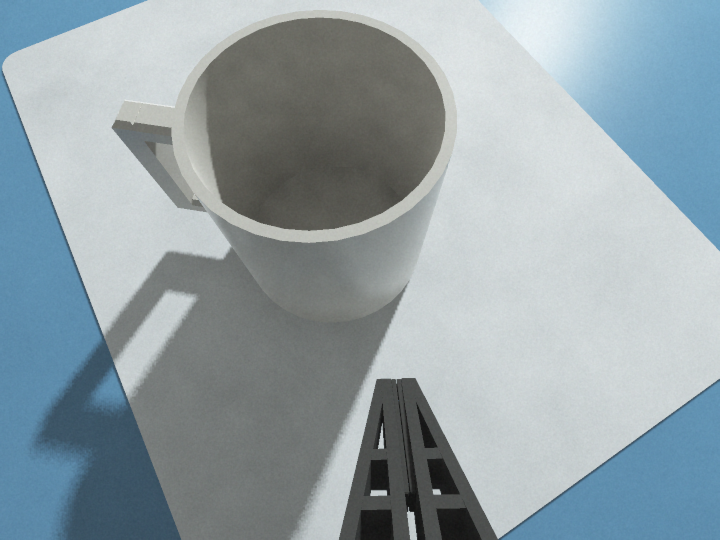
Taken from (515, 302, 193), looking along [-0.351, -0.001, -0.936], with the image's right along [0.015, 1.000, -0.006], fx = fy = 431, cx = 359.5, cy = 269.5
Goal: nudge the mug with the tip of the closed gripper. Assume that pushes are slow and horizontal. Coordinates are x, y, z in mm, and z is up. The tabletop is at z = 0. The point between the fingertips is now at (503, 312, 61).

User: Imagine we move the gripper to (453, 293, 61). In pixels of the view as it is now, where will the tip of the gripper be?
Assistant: (335, 236)

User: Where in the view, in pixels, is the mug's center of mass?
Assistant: (313, 197)

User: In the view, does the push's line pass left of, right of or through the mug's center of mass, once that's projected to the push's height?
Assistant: Through it

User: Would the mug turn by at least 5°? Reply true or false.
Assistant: false

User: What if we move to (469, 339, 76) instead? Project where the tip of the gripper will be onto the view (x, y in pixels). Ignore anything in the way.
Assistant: (487, 260)

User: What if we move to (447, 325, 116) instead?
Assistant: (462, 104)

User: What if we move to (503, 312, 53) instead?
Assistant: (393, 389)
